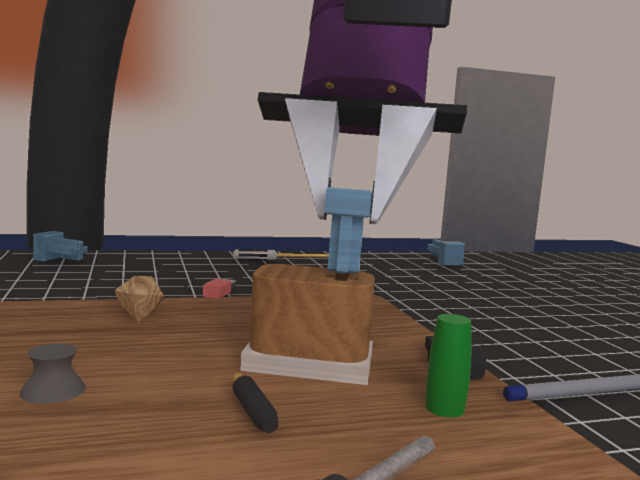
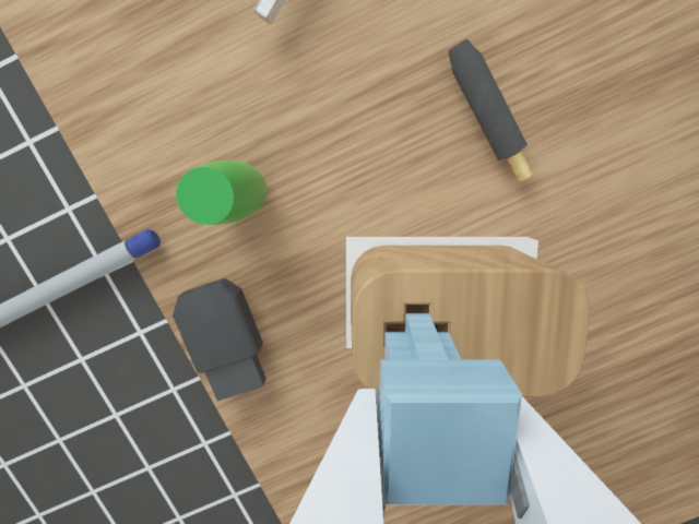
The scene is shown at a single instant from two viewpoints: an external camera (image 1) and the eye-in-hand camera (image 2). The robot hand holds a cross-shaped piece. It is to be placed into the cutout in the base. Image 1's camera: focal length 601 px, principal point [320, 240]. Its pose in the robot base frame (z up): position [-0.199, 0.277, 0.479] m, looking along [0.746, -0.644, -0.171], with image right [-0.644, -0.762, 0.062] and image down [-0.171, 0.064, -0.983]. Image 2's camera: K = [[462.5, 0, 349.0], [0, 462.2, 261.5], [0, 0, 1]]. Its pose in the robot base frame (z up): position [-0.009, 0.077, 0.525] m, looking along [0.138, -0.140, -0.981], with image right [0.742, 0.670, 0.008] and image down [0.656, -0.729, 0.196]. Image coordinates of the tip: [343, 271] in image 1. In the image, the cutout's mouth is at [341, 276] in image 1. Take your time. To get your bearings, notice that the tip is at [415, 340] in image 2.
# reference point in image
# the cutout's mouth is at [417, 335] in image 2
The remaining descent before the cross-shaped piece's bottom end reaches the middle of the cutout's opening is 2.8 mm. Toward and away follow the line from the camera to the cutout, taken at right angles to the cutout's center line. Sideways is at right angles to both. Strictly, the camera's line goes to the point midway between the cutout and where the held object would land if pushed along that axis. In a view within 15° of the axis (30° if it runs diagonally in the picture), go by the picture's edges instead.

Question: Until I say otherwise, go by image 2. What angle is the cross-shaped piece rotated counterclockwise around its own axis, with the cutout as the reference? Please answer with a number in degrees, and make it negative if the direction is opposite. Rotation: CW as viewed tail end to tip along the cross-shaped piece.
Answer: 0
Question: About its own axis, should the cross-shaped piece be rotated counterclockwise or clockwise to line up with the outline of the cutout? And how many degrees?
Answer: 0 deg
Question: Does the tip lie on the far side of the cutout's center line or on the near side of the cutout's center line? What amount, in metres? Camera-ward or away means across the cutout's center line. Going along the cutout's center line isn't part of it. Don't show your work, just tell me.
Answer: 0.000 m
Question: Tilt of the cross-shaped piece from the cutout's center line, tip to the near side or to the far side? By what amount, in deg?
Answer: Near side, 5 deg
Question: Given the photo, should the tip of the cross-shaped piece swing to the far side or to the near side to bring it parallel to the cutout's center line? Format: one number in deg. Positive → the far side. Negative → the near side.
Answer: 5
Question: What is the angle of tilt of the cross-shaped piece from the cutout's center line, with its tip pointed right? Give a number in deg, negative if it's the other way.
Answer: 3
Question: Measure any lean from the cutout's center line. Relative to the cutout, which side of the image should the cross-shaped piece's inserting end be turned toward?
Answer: Left
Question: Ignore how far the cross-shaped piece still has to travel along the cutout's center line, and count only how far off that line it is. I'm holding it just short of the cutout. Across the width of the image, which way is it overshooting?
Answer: To the left.
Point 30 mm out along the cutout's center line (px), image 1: [345, 222]
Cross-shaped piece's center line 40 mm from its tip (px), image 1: [349, 198]
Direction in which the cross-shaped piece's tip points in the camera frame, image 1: [-0.08, 0.99, 0.08]
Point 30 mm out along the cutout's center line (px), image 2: [438, 384]
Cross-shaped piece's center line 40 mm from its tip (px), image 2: [444, 436]
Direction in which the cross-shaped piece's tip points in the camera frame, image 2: [0.00, -0.29, 0.96]
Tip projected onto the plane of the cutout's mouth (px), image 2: [414, 337]
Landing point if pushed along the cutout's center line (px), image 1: [342, 276]
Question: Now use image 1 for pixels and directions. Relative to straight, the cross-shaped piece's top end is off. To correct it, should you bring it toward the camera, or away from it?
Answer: toward
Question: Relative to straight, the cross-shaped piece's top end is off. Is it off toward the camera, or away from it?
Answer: away
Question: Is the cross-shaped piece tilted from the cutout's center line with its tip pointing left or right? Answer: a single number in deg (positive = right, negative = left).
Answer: -1
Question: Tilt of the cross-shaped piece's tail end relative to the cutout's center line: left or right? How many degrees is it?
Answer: Right, 1 deg
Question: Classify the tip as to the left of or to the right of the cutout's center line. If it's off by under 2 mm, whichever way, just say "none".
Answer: none
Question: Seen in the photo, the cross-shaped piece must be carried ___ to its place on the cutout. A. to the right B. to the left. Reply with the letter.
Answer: B
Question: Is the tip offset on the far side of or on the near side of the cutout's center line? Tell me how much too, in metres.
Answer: 0.000 m
